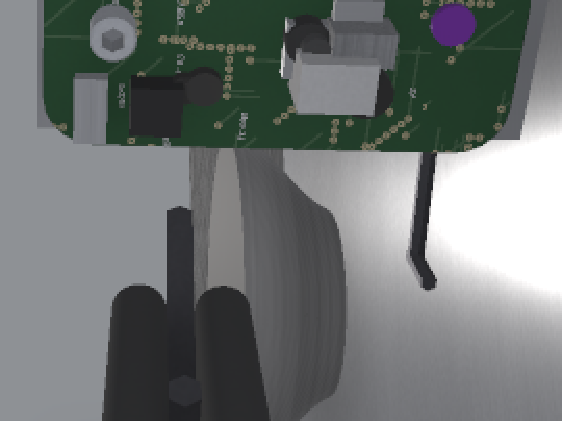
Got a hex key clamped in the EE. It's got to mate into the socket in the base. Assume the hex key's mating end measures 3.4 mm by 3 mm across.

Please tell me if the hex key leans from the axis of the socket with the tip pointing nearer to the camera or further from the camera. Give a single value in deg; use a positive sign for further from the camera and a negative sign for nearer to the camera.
-16

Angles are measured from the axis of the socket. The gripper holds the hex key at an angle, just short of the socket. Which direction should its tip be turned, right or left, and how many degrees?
Left, 3 degrees

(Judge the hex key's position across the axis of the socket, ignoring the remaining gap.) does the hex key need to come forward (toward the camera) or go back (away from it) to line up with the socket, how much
forward, 6.8 mm

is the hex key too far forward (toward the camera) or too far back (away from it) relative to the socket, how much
too far back, 6.8 mm
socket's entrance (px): [113, 40]
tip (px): [179, 214]
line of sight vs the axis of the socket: 24 degrees
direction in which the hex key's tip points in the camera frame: [0.02, -0.67, 0.74]
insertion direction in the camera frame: [-0.03, -0.44, 0.90]
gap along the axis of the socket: 35.3 mm
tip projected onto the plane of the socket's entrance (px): [166, 81]
